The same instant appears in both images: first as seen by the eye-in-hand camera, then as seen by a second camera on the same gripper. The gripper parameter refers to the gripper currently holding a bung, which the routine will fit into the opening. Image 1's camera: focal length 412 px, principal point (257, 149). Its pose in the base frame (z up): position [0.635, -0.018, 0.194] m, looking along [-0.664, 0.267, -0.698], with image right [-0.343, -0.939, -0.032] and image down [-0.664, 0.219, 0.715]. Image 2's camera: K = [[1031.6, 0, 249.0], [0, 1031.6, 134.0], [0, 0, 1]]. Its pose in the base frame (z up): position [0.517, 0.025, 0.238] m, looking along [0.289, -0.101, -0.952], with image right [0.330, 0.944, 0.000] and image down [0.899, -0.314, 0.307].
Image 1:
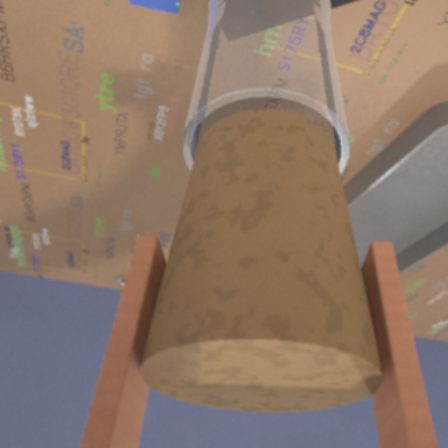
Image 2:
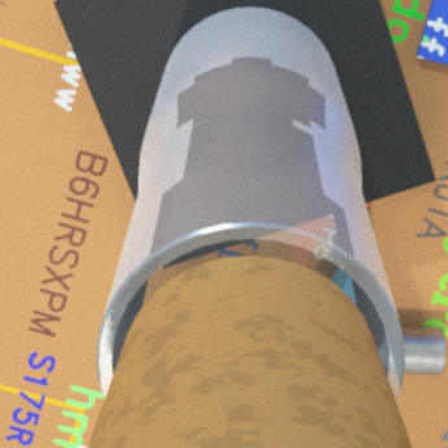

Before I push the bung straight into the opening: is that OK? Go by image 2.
Yes. It's lined up and straight, so slide it straight in.
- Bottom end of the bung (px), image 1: (266, 161)
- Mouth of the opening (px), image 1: (265, 155)
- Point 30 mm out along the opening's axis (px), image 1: (262, 289)
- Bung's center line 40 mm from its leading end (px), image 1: (260, 367)
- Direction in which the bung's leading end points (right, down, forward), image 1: [0.03, -0.72, 0.70]
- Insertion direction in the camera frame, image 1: [0.03, -0.71, 0.70]
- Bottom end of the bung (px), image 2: (249, 373)
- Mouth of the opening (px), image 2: (250, 366)
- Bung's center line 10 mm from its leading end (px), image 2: (249, 423)
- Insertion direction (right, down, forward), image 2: [0.00, -0.31, 0.95]
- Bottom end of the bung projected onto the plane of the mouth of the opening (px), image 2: (249, 365)
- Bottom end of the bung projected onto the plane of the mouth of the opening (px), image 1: (266, 156)
